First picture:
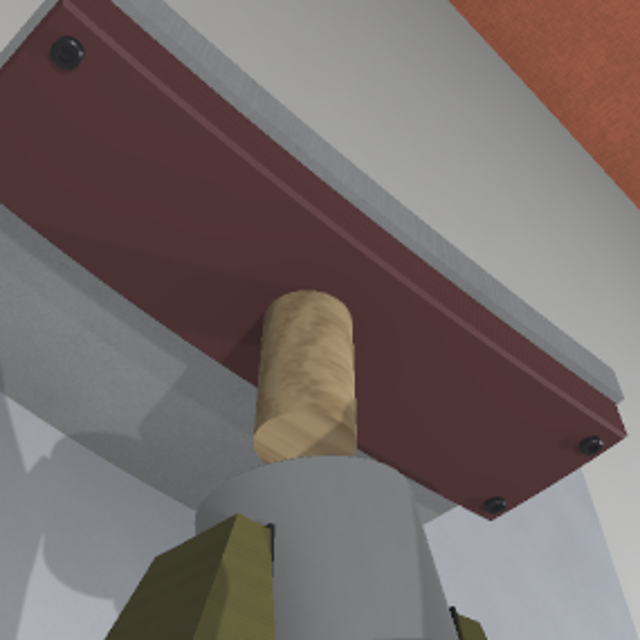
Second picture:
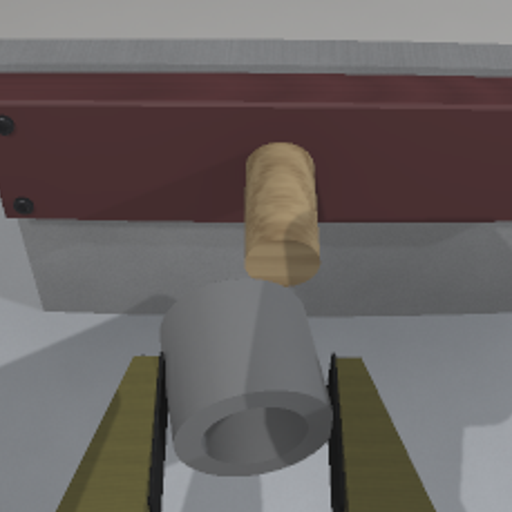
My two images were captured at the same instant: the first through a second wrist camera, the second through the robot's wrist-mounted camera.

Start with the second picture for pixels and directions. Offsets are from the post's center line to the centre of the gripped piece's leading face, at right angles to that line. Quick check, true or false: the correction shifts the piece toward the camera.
False
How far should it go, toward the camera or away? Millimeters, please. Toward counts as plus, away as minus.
-9.8 mm
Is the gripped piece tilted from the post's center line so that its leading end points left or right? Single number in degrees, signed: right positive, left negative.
-10
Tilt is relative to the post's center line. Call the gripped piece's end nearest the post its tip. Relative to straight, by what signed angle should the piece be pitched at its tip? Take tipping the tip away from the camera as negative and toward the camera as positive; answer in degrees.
+4°
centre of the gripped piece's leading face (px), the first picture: (304, 514)
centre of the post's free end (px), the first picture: (305, 445)
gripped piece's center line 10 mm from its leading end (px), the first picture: (320, 591)
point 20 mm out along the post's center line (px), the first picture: (302, 565)
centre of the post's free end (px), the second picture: (282, 264)
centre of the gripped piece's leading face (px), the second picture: (233, 326)
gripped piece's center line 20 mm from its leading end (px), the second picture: (253, 430)
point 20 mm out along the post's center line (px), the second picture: (284, 354)
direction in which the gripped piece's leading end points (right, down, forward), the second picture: [-0.17, -0.60, 0.78]
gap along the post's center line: 21.0 mm
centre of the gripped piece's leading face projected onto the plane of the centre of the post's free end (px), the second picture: (235, 229)
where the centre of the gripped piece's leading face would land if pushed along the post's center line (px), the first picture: (307, 381)
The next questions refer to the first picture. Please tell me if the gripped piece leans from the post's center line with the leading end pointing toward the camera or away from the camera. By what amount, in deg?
toward, 4°
